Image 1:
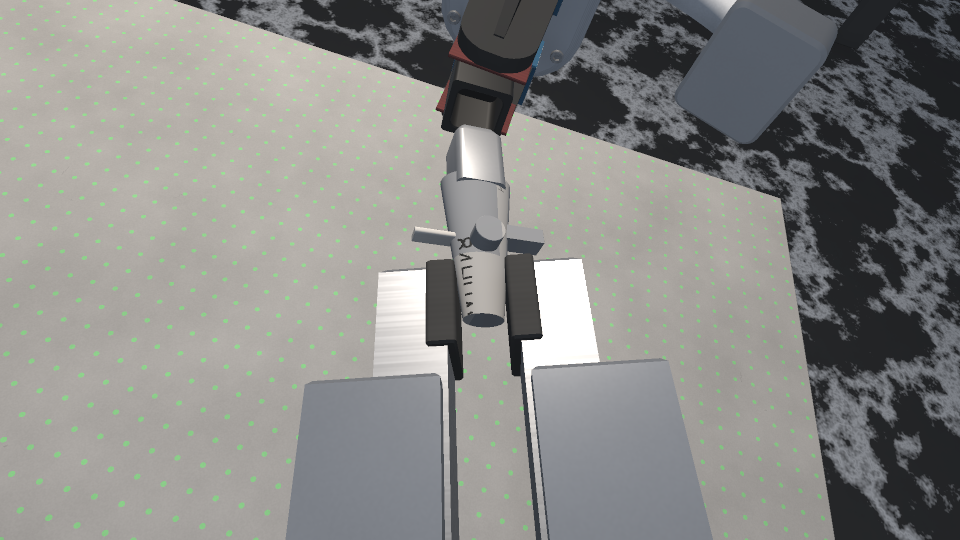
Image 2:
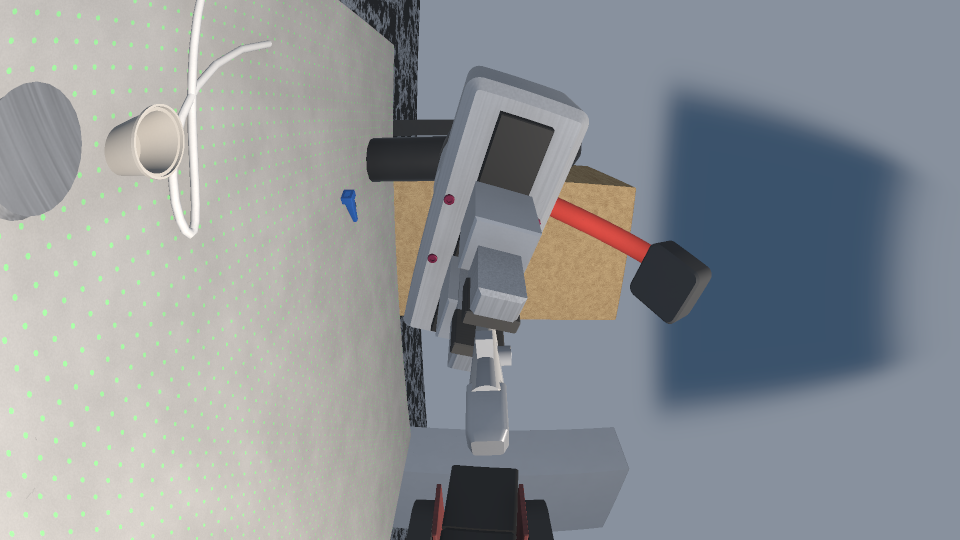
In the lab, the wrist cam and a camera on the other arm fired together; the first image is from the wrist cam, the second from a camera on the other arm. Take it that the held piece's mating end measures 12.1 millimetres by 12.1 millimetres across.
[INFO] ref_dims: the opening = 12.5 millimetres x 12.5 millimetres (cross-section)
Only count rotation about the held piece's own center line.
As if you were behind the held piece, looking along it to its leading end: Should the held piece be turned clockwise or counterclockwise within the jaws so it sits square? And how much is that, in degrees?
Counterclockwise, 20°
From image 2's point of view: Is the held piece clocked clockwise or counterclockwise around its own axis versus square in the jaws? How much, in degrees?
Counterclockwise, 20°
